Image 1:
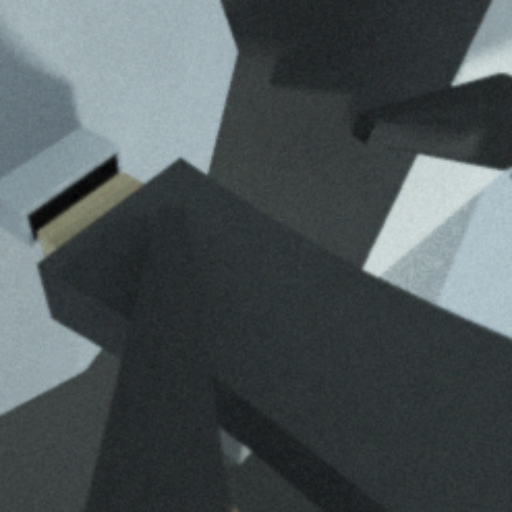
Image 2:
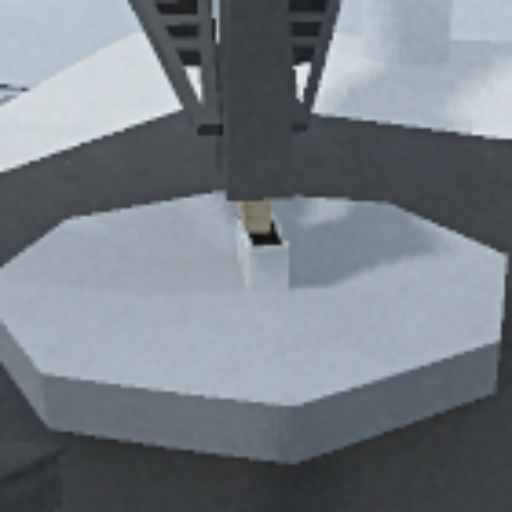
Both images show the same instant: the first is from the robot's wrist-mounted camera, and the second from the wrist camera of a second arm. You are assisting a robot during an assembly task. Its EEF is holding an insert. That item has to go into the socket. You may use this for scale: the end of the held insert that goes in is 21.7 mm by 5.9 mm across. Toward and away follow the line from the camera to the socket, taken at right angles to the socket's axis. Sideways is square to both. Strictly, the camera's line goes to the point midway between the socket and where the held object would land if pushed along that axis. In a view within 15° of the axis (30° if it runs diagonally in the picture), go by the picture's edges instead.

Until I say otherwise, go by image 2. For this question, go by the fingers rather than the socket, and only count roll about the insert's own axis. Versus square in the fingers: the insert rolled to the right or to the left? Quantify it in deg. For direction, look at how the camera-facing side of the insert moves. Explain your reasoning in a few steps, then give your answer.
Across its tip, its midline runs from (239, 217) to (264, 216)
Square in the fingers, that would run from (239, 217) to (264, 216)
So it's rolled about 0°
=> 0°
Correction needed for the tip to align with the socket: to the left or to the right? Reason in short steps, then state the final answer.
Tip at (252, 216), socket at (261, 228)
Gap along the axis ≈ 2.6 mm
Pushed straight in, it lands at (252, 227)
Its miss has a component of 8.8 px to the left
Scale that way ≈ 4.42 px/mm
Offset = 8.8 / 4.42 = 2.0 mm
=> right
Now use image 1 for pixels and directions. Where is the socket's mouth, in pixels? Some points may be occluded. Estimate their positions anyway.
(76, 195)
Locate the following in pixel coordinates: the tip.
(82, 212)
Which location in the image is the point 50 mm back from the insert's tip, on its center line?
(308, 356)
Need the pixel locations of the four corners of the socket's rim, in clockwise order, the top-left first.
(26, 215), (116, 152), (120, 178), (33, 241)
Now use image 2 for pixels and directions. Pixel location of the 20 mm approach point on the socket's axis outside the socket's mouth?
(260, 142)
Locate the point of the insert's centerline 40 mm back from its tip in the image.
(251, 40)
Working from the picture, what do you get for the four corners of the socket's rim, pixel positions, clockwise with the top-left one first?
(241, 214), (268, 212), (282, 244), (253, 246)
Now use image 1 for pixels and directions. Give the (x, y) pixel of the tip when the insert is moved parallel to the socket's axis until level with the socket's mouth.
(73, 206)
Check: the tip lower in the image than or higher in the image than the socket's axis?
lower
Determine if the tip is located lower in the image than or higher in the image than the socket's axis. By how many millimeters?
lower, 2.0 mm
